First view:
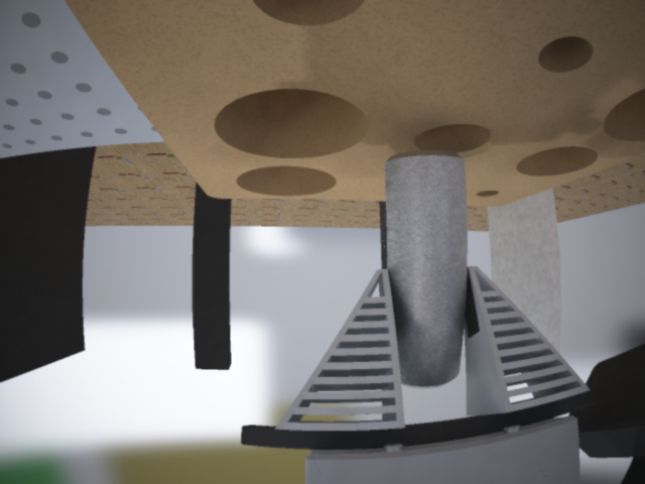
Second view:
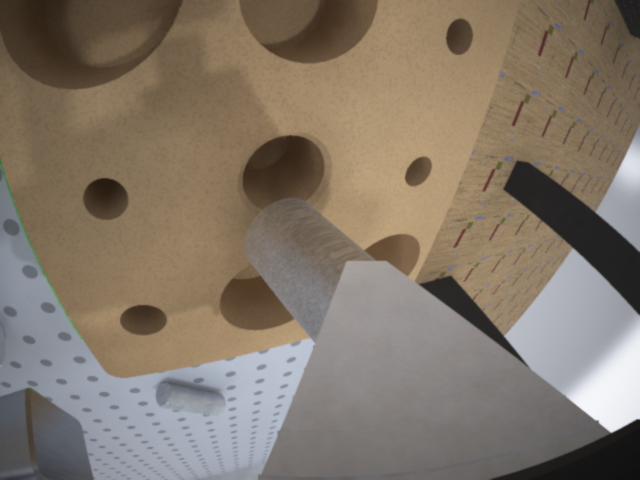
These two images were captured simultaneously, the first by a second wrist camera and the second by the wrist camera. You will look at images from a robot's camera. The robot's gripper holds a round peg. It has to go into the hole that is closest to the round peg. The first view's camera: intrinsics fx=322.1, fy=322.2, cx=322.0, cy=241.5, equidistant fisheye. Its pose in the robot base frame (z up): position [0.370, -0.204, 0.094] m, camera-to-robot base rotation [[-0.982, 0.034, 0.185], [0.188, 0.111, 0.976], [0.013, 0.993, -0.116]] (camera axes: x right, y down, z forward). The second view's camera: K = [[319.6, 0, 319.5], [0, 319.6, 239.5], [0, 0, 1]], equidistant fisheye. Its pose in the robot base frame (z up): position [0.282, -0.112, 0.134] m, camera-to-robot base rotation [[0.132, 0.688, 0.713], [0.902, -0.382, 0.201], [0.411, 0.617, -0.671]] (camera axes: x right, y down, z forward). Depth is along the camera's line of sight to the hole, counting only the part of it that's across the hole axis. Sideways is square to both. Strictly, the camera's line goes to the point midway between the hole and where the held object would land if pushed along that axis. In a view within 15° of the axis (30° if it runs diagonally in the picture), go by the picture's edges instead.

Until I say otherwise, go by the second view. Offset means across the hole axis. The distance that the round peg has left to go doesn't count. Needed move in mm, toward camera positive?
10.9 mm
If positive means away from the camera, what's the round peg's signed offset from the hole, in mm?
+10.9 mm
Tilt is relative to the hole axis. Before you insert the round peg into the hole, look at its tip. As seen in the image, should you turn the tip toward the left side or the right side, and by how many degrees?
The right side, 11.0 degrees
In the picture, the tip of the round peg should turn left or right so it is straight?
right
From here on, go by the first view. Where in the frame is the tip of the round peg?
[424, 156]
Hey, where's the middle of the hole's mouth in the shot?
[453, 144]
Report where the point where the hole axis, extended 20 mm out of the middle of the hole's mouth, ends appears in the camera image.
[459, 195]
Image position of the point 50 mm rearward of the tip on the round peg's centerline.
[426, 303]
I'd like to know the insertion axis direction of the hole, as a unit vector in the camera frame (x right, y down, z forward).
[-0.01, -0.99, 0.12]
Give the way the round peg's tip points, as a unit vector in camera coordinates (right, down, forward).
[-0.04, -1.00, -0.08]
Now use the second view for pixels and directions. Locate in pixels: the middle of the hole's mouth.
[287, 178]
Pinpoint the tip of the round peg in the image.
[278, 231]
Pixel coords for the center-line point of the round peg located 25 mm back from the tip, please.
[321, 276]
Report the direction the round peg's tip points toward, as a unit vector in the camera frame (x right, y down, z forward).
[-0.58, -0.54, 0.61]
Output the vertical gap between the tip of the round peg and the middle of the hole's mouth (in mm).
8.4 mm
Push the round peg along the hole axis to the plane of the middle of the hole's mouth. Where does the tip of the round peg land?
[270, 217]
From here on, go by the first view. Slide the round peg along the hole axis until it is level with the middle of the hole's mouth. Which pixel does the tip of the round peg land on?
[421, 134]
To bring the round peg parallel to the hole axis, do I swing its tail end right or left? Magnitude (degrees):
Right, 3.0°
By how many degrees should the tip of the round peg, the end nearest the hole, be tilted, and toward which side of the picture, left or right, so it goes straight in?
3.0° to the left
